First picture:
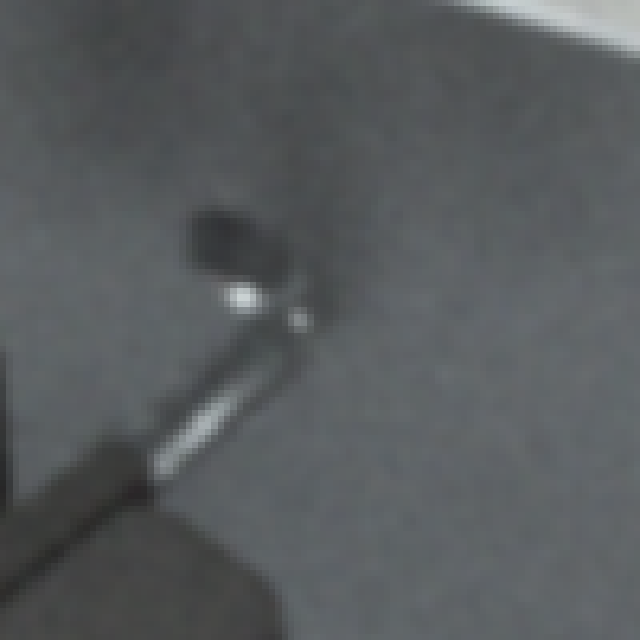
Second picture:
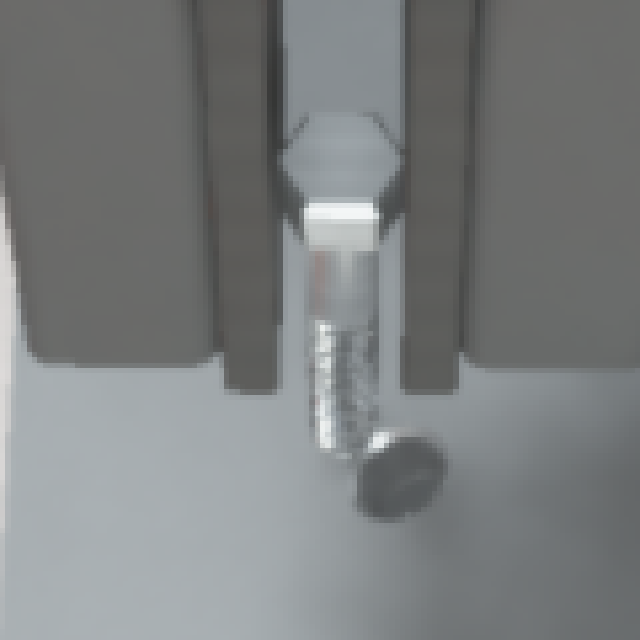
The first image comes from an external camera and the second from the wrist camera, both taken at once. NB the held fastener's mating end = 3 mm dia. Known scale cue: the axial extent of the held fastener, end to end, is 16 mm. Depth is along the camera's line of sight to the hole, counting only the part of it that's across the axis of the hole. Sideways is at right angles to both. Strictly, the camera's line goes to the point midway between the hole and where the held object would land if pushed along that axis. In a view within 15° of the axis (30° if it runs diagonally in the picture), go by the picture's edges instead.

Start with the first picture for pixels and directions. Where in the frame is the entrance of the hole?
(239, 258)
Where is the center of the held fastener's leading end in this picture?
(295, 336)
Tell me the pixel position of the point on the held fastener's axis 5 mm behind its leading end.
(192, 417)
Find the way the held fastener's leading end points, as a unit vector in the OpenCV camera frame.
[0.67, -0.58, 0.47]
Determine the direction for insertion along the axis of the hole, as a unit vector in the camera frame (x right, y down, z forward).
[0.36, -0.74, 0.57]
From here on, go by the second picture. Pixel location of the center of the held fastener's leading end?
(344, 428)
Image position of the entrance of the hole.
(397, 473)
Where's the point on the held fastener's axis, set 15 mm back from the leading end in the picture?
(341, 187)
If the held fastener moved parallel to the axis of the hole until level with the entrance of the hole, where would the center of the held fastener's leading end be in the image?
(349, 437)
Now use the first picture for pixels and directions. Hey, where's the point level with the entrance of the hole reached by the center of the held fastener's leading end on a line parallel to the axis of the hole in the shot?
(302, 322)
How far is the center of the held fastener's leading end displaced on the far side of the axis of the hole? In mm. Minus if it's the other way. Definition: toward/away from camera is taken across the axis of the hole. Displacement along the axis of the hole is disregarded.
1.5
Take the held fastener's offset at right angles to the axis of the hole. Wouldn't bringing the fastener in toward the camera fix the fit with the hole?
Yes
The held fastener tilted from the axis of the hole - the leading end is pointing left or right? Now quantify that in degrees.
right, 20 deg
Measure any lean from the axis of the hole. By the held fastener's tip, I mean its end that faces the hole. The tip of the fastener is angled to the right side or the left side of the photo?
It is angled to the right side.
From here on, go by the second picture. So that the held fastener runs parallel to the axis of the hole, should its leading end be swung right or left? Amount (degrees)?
right, 18 deg
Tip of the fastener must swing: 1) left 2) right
2
